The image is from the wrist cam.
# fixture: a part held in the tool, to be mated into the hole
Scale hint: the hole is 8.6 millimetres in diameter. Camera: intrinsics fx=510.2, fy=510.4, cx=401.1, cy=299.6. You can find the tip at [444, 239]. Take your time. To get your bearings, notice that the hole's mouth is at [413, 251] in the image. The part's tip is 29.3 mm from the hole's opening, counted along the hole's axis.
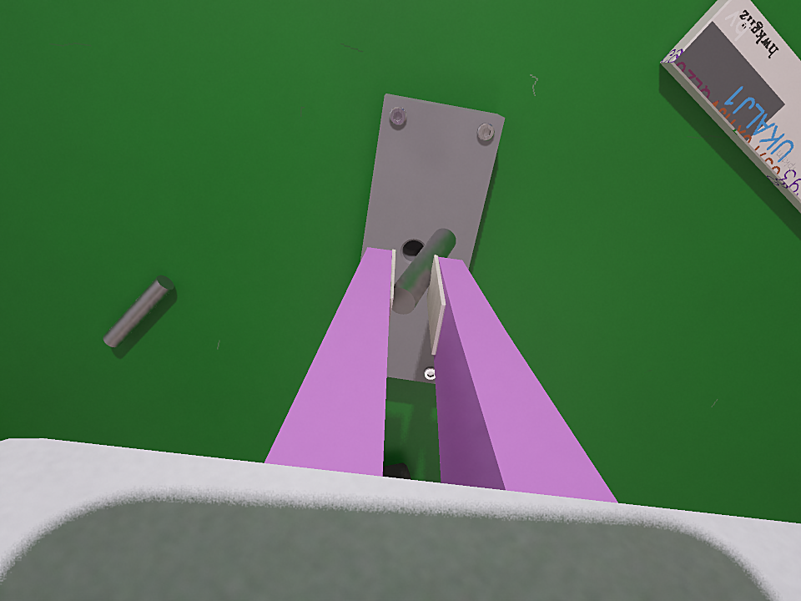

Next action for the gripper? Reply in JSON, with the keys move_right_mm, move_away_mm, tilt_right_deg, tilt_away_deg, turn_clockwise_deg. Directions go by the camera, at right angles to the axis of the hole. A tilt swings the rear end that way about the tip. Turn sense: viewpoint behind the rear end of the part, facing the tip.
{"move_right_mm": -11.0, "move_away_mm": 12.9, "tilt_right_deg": 20, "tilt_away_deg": -3, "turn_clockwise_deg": 0}
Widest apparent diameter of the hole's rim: 23 px
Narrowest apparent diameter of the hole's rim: 21 px
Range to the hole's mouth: 19.5 cm
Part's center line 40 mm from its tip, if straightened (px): [455, 290]
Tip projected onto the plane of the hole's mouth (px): [438, 215]
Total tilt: 20°
